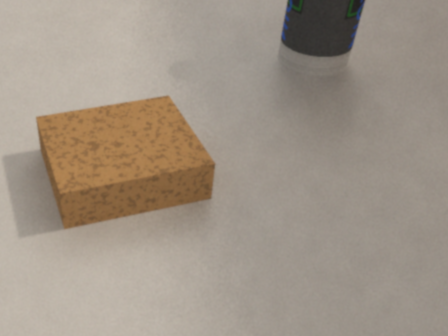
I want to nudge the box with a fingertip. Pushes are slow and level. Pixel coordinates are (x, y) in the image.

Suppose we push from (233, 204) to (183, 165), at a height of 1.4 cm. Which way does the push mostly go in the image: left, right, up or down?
left

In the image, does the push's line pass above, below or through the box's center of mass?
Above it

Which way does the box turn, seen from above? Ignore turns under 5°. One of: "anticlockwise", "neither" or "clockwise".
anticlockwise
